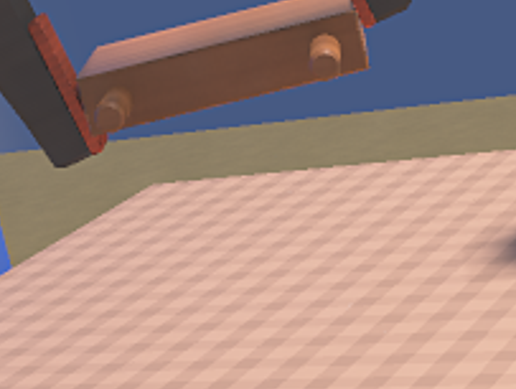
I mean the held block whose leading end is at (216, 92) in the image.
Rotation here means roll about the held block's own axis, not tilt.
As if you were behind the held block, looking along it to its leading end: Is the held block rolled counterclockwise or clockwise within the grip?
counterclockwise
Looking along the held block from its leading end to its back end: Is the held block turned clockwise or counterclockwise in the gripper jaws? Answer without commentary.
clockwise
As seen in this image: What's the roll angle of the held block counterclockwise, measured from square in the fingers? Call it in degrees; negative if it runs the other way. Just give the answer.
-11
